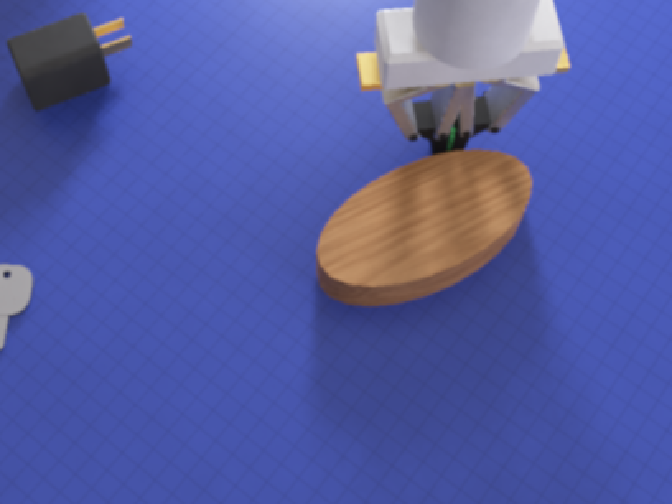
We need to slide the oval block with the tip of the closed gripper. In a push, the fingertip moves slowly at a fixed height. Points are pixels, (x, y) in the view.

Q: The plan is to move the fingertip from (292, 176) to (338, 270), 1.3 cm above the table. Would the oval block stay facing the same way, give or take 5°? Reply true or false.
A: false
